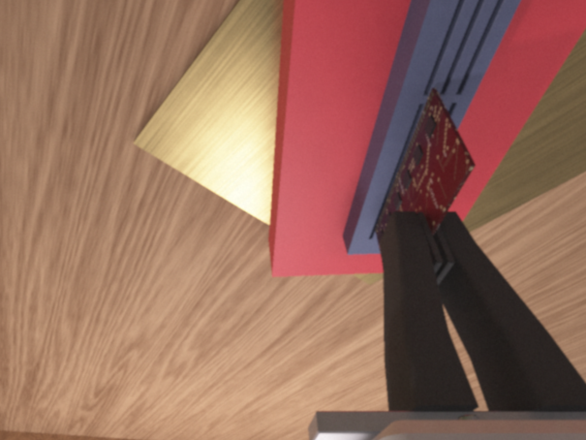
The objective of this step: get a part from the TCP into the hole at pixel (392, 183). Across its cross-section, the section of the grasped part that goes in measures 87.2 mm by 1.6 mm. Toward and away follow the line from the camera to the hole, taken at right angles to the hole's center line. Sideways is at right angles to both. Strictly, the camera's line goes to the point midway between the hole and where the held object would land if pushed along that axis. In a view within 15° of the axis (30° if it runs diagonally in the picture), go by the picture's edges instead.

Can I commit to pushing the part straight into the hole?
Not yet. Tilt the part's back end 5° right, pivoting on its leading end. Move the part 5.4 mm left and 6.9 mm away from the camera. Then push it straight in.

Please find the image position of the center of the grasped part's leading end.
[399, 171]

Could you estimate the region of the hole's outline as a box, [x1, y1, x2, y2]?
[369, 107, 423, 236]

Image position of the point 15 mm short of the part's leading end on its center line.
[406, 192]

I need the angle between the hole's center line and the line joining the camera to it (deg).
46

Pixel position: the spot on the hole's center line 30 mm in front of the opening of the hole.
[411, 225]

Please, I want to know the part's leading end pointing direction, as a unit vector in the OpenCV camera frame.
[0.04, -0.78, 0.62]

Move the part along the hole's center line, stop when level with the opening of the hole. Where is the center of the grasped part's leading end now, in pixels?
[398, 169]
